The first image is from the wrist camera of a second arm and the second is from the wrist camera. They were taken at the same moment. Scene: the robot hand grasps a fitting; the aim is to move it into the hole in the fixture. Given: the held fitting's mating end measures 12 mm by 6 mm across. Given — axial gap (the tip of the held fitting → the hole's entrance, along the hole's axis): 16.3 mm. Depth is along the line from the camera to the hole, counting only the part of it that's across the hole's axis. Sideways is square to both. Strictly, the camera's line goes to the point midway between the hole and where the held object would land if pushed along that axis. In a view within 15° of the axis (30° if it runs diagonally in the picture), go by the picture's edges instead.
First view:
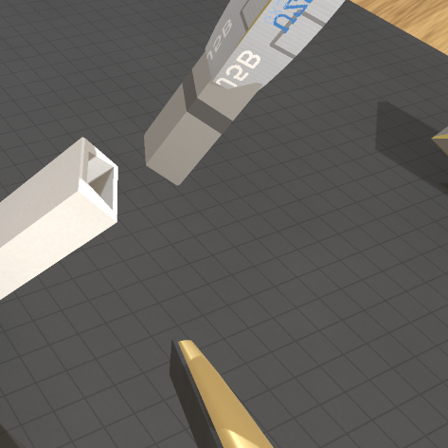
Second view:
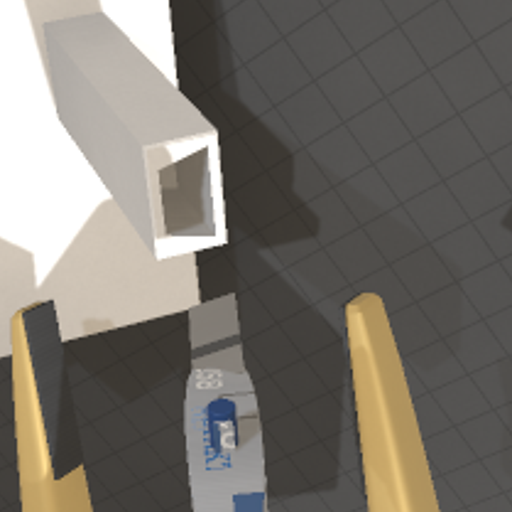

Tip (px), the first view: [159, 157]
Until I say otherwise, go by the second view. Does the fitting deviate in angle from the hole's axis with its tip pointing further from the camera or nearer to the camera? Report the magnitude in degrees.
10 degrees further
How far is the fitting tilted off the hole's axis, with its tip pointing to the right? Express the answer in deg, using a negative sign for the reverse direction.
14
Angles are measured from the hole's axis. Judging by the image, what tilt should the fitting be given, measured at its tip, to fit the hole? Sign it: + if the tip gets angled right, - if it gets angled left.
-14°
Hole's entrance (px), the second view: [187, 197]
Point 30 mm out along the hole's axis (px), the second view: [268, 298]
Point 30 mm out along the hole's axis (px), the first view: [233, 79]
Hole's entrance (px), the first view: [100, 177]
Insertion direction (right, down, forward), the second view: [-0.34, -0.50, 0.80]
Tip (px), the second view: [214, 334]
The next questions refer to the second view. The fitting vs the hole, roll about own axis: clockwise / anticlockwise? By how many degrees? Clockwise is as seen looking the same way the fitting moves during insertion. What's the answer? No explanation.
1 degree clockwise
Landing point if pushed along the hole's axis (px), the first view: [87, 208]
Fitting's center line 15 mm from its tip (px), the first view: [216, 84]
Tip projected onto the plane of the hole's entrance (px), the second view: [175, 278]
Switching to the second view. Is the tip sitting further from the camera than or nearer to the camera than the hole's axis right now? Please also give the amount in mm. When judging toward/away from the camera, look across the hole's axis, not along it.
9 mm further
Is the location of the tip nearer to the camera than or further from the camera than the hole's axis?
Further
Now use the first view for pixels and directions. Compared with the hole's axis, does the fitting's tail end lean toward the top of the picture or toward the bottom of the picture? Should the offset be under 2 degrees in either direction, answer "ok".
Up
